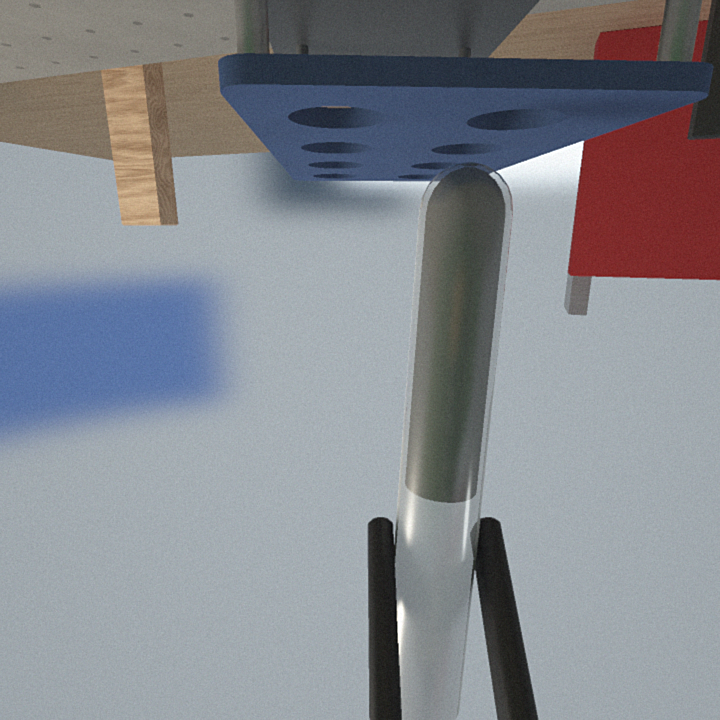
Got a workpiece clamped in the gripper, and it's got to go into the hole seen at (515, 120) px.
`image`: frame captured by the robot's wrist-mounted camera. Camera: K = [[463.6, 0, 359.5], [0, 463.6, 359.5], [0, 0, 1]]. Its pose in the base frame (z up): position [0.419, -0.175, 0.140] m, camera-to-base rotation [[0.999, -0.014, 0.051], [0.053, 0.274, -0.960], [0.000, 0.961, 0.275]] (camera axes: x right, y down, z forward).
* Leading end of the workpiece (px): (469, 164)
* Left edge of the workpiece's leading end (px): (460, 164)
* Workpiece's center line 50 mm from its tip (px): (445, 424)
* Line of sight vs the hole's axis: 79.1°
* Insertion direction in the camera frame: [0.00, -0.96, -0.27]
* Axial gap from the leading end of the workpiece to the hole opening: 9.1 mm
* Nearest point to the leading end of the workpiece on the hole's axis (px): (511, 170)
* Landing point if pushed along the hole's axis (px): (472, 109)
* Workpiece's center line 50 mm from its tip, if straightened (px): (454, 415)
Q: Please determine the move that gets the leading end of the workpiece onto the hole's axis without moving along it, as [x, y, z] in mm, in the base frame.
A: [11.0, -8.3, 0.0]
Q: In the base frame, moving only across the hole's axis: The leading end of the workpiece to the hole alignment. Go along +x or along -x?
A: +x
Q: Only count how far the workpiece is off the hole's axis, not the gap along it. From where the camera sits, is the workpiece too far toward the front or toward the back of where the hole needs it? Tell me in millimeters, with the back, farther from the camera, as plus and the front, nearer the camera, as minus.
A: -11.3 mm
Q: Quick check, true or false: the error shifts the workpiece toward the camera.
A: True
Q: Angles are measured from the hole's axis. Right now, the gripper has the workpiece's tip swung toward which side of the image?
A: Right
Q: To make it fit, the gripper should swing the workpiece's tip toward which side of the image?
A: Left
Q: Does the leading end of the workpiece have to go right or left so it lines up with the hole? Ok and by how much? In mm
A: Right, 7.9 mm
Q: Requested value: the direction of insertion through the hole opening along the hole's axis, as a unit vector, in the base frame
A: [0.00, 0.00, -1.00]
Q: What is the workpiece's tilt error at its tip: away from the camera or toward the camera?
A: The tip is off by 6.9° away from the camera.
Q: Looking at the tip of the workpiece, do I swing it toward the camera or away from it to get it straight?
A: Toward
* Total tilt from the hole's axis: 7.1°
